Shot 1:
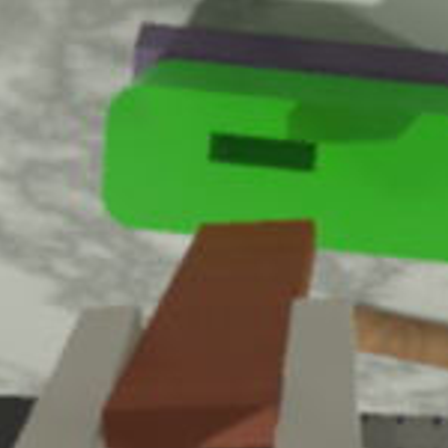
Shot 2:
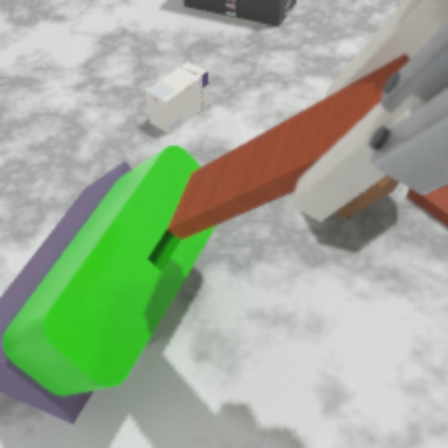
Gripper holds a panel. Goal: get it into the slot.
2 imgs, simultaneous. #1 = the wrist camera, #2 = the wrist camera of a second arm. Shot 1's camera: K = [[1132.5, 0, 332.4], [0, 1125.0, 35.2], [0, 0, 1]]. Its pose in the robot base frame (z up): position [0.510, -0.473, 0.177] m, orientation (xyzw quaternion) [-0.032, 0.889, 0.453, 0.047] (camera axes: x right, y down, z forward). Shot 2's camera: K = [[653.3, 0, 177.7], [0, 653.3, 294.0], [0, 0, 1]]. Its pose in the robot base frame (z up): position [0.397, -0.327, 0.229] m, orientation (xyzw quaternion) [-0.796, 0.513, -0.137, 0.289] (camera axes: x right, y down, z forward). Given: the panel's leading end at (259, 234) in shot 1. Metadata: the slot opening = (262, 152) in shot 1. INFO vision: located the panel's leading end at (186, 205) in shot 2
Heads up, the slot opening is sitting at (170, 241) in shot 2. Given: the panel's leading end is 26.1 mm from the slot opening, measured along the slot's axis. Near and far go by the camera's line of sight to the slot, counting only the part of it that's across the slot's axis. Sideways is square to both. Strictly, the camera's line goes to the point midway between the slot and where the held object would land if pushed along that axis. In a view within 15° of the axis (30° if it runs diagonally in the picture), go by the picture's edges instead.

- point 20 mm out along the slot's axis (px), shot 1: (250, 174)
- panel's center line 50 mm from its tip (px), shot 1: (226, 325)
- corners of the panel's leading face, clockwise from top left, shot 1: (200, 222), (315, 217), (317, 246), (203, 251)
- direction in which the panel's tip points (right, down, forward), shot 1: [0.05, -0.14, 0.99]
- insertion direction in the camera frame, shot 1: [0.07, -0.14, 0.99]
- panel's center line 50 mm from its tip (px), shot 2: (292, 153)
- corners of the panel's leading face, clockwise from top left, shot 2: (191, 172), (205, 183), (181, 240), (166, 229)
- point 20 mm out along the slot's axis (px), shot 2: (202, 226)
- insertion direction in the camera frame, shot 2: [-0.58, 0.20, 0.79]
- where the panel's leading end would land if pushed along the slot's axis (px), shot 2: (144, 227)
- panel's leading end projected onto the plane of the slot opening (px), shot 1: (273, 199)
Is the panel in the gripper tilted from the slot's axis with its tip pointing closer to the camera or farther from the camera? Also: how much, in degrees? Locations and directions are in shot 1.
farther, 1°
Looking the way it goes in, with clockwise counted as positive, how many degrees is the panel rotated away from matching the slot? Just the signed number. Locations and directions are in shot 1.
-9
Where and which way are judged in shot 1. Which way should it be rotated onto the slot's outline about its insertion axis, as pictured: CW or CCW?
CW
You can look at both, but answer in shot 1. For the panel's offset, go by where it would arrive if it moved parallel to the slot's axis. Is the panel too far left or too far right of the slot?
right
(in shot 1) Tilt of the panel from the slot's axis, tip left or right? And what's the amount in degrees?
left, 1°
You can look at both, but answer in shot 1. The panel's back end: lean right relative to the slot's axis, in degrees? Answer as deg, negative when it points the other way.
+1
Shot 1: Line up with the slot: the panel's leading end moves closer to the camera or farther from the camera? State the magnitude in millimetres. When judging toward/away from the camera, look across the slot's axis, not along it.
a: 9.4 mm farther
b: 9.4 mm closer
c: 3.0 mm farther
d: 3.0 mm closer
b
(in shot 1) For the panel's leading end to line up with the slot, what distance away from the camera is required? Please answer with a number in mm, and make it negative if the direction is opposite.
-9.4
